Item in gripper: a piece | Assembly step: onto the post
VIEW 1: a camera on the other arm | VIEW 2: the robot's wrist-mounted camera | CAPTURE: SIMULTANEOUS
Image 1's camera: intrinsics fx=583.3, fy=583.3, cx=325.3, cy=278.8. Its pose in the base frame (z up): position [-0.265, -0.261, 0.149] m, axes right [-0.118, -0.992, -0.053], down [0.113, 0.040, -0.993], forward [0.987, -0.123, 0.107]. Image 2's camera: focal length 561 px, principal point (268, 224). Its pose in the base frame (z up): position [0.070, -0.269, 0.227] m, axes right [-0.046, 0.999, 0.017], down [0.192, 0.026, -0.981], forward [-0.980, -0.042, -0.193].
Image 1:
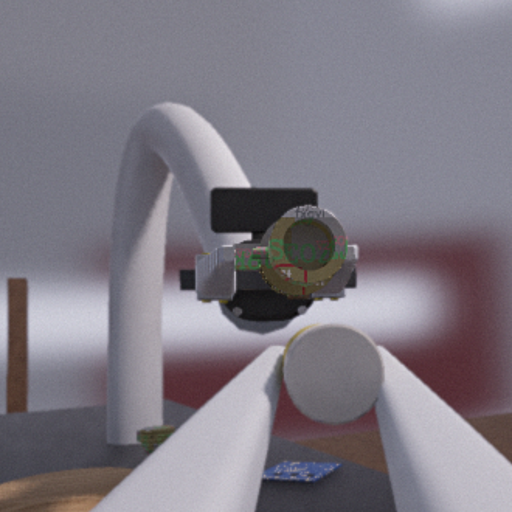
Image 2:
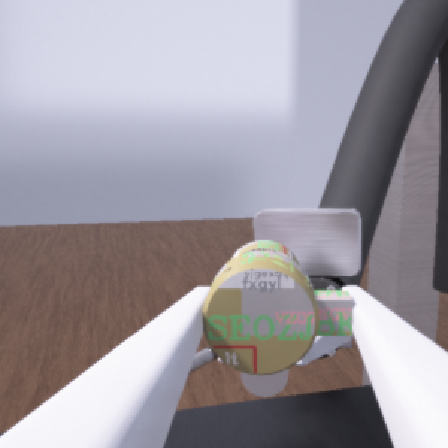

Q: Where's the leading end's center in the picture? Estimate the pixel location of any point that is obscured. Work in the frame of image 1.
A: (309, 244)
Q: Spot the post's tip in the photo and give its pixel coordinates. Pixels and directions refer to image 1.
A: (314, 357)
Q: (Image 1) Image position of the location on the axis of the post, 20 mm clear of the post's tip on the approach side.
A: (308, 353)
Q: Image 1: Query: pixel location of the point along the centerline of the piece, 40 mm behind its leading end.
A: (295, 258)
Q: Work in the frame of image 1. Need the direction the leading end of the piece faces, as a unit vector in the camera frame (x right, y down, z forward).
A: [0.15, -0.07, -0.99]
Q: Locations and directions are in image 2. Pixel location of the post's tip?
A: (264, 374)
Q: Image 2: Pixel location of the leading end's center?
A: (264, 277)
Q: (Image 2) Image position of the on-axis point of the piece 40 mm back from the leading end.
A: (260, 318)
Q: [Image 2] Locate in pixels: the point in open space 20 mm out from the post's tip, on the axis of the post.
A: (259, 403)
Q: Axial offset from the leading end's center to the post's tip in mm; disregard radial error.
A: 3.7 mm
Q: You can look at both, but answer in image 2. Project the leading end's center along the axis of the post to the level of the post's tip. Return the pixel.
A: (265, 274)
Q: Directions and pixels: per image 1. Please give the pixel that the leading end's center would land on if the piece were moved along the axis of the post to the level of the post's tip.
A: (310, 242)
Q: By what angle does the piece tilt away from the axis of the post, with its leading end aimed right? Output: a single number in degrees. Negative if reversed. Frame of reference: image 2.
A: -3
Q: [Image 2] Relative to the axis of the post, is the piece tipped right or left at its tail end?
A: Right
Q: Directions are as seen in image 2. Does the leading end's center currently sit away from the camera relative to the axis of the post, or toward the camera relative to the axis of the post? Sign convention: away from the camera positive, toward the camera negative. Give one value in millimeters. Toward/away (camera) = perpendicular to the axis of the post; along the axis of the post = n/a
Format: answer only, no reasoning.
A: -32.4
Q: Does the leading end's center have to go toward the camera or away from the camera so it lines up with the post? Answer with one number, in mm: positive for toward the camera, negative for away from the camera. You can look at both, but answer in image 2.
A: -32.4
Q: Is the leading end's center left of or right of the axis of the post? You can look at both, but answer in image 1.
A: Left
